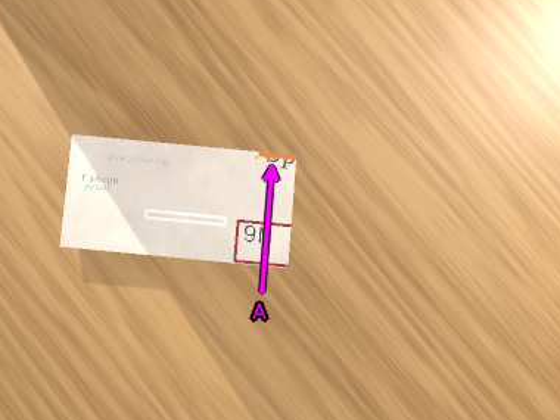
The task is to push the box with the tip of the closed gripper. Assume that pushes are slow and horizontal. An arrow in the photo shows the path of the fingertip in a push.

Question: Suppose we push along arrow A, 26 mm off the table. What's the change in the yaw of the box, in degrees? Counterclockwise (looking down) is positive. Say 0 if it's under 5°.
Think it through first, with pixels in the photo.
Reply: The push goes from (262, 291) to (271, 167).
In the photo, it goes mostly up.
The center of mass is at (178, 198).
The push's line passes right of the center of mass.
Pushing up, right of the center of mass, turns it counterclockwise.
Answer: 43
